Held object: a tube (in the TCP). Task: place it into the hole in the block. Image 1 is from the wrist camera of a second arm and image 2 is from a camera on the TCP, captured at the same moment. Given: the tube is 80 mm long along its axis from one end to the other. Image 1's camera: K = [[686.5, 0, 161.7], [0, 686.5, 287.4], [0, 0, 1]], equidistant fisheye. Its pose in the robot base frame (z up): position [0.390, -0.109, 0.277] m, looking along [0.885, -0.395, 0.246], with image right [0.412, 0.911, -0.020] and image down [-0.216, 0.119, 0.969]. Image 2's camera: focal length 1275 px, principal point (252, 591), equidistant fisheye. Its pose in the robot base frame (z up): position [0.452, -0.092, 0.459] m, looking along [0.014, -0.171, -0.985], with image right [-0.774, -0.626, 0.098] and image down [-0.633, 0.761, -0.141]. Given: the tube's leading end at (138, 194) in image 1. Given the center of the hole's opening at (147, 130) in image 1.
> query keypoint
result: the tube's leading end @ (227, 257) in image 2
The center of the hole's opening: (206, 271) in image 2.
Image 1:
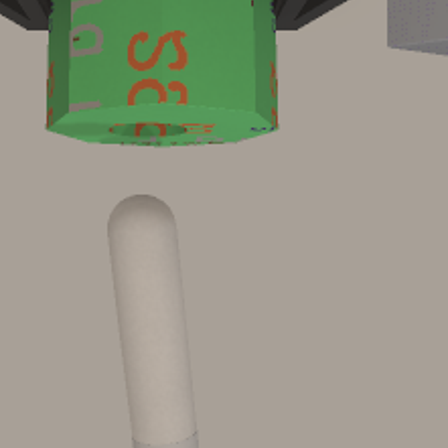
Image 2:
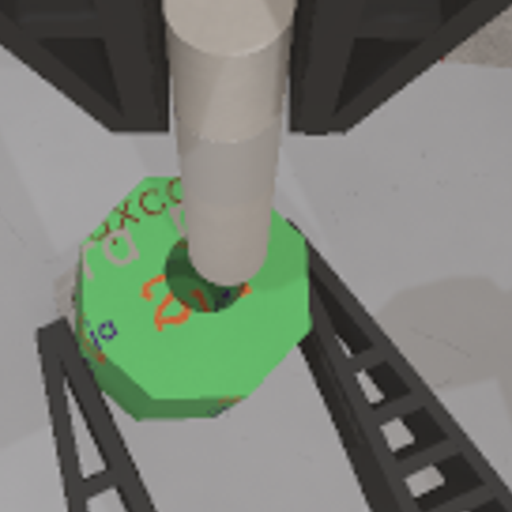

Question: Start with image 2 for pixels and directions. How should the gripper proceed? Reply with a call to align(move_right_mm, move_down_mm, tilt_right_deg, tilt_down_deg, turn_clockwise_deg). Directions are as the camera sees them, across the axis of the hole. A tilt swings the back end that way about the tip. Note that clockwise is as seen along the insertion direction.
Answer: align(-1.7, 0.1, 8, 4, 0)
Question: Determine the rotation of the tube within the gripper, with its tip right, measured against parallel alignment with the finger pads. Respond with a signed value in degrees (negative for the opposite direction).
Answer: 0.0
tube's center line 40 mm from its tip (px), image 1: (164, 431)
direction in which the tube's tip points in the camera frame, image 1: [-0.10, -0.98, -0.17]
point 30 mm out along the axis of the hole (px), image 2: (237, 226)
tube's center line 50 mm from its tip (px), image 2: (228, 128)
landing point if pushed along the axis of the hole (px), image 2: (217, 271)
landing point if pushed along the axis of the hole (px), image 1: (138, 129)
